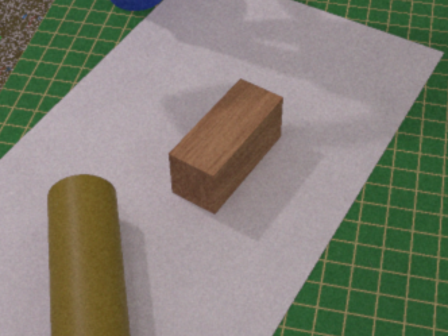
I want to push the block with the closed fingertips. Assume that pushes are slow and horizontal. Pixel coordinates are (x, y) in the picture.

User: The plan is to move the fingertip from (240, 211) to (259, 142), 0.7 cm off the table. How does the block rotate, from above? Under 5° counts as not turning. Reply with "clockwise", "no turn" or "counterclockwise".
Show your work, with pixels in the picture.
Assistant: In the picture, it goes mostly up.
The center of mass is at (227, 144). Projected to the push's height, it's at (228, 156).
The push's line passes right of the center of mass.
Pushing up, right of the center of mass, turns it counterclockwise.
Answer: counterclockwise
